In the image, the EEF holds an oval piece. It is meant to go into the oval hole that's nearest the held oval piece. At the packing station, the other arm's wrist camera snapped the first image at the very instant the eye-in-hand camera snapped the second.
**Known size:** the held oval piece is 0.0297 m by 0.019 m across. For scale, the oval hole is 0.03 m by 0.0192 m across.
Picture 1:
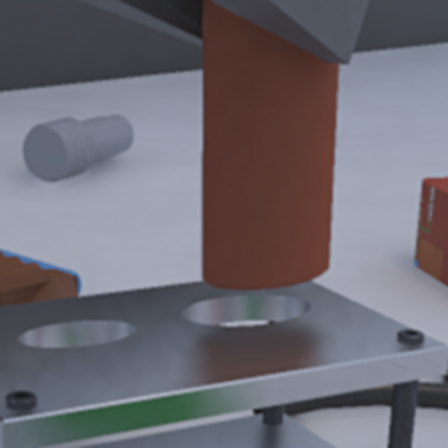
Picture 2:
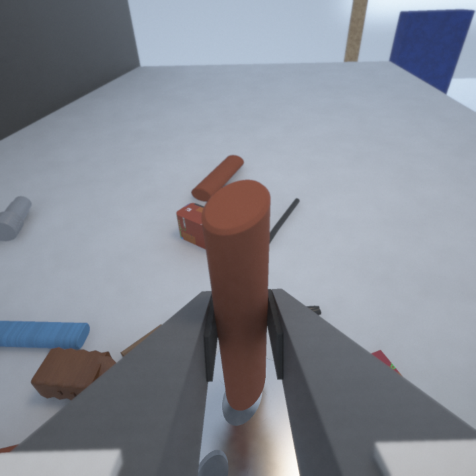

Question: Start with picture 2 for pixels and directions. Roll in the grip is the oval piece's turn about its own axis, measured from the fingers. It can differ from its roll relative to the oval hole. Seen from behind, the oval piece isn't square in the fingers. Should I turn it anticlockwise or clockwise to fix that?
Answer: anticlockwise

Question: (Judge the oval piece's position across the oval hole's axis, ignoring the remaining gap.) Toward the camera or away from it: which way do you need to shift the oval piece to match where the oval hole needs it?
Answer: Toward

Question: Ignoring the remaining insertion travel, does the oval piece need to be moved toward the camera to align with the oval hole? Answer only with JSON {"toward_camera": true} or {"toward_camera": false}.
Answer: {"toward_camera": true}

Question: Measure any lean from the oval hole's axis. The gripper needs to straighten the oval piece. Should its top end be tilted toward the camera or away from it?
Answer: away

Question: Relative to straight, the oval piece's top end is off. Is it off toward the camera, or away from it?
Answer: toward

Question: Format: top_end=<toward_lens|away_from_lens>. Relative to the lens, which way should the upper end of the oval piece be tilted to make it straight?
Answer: top_end=away_from_lens

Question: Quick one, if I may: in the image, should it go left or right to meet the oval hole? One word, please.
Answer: left
